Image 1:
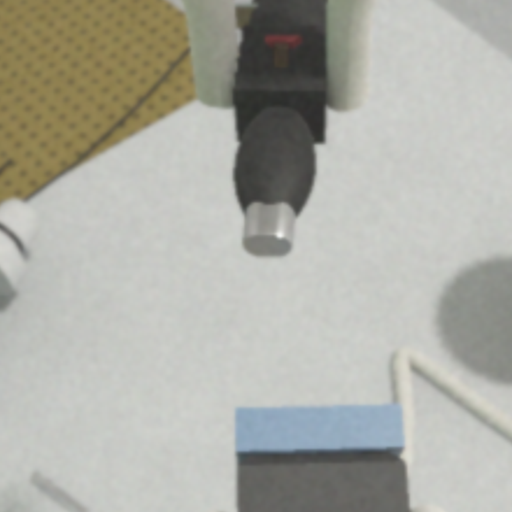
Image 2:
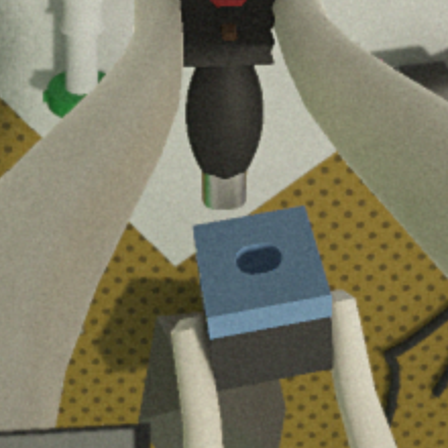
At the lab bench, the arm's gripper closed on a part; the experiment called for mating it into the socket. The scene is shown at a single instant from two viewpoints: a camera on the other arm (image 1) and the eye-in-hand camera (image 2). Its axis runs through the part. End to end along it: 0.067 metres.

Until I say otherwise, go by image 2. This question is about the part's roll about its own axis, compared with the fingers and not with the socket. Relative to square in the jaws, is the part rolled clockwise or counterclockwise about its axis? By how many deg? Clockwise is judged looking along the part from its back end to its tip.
0°
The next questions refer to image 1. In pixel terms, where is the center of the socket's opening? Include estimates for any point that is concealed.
(313, 428)
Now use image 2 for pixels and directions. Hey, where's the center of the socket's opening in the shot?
(258, 258)
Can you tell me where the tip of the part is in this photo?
(224, 200)
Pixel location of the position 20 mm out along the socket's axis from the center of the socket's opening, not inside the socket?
(253, 183)
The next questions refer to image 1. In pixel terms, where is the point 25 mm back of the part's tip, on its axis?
(278, 128)
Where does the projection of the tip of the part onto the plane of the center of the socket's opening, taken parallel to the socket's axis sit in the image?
(273, 413)
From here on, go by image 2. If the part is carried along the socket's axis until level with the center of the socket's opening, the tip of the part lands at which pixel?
(233, 299)
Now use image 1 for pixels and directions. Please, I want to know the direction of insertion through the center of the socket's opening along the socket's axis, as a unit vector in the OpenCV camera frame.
[0.04, 0.94, -0.35]
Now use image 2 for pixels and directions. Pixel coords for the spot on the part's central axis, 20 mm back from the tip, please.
(224, 92)
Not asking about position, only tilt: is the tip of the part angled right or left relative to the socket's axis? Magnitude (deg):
5° left
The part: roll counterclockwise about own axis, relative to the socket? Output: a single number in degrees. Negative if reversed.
-4
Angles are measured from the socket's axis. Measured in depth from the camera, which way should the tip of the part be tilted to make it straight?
Away from the camera
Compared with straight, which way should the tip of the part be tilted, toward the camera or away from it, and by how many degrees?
Away from the camera, 15°
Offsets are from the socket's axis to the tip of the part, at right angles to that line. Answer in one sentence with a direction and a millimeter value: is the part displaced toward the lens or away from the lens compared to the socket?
It is displaced 8 mm toward the lens.
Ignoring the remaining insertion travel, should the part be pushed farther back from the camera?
Yes.
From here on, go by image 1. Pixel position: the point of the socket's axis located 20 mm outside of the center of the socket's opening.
(307, 302)
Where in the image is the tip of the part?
(267, 246)
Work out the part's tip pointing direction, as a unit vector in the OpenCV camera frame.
[-0.06, 0.82, -0.57]
